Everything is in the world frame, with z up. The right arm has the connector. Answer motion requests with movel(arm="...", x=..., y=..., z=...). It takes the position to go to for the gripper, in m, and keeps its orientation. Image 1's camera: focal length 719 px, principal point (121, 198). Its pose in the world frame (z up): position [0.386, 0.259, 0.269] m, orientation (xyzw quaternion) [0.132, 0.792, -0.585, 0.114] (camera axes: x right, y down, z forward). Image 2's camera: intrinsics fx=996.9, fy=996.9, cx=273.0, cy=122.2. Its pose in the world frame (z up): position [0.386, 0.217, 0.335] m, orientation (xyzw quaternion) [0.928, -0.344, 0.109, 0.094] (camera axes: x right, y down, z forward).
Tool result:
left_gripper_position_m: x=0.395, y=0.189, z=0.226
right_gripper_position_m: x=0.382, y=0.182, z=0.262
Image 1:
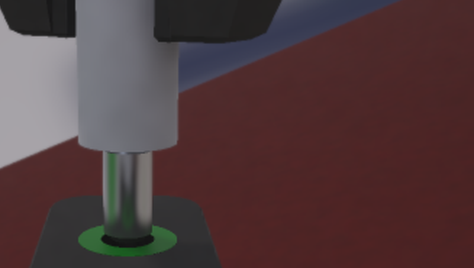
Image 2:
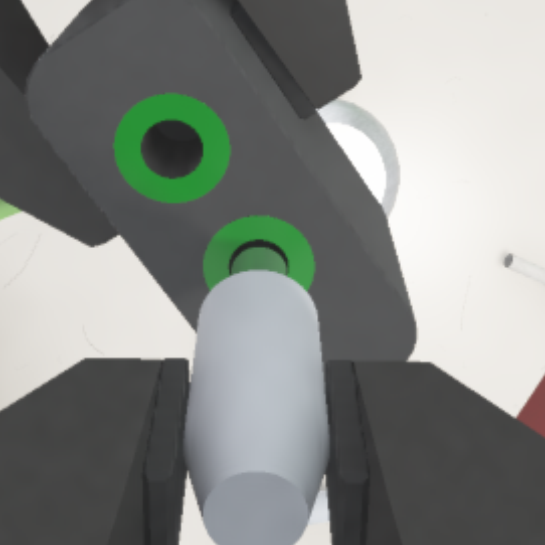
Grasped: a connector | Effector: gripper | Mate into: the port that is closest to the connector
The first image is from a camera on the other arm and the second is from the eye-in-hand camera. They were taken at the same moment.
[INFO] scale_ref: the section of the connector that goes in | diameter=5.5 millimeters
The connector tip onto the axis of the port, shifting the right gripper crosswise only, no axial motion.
movel(arm="right", x=0.382, y=0.182, z=0.262)
